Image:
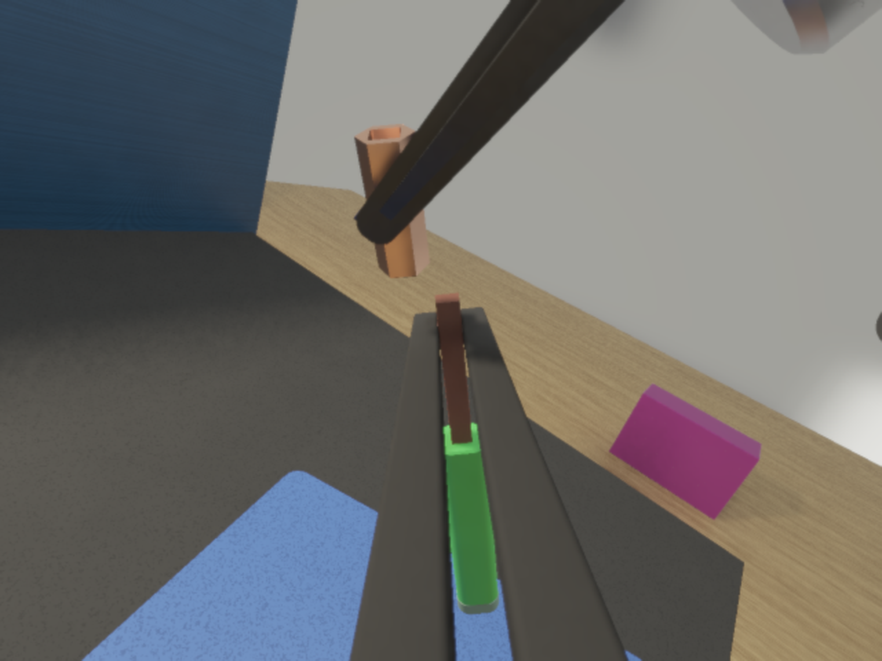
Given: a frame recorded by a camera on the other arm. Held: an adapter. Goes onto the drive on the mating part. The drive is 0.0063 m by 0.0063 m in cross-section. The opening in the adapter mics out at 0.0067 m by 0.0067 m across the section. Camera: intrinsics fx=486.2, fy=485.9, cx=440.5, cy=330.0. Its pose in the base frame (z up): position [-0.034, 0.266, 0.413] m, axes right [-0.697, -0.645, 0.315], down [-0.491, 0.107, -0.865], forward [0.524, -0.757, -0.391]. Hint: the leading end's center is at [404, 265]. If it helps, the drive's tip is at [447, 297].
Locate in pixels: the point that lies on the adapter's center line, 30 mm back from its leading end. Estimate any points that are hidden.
[386, 145]
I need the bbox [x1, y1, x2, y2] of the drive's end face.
[434, 292, 459, 303]
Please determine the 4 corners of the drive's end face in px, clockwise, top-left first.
[434, 295], [458, 292], [459, 300], [435, 303]
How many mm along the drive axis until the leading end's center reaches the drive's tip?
10 mm
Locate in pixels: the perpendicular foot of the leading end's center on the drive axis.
[443, 259]
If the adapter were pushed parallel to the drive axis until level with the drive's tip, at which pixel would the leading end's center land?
[409, 304]
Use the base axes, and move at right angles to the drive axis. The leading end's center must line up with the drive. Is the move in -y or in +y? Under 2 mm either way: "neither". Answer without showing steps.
-y
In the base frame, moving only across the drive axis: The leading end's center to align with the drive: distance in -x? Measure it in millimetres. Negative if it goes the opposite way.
5
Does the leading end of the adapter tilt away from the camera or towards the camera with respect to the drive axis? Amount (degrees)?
Away, 16°
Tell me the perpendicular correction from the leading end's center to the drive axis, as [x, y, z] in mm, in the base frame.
[-5.2, -7.6, 4.0]
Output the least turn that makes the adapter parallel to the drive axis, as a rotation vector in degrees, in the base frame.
[10, 11, -6]
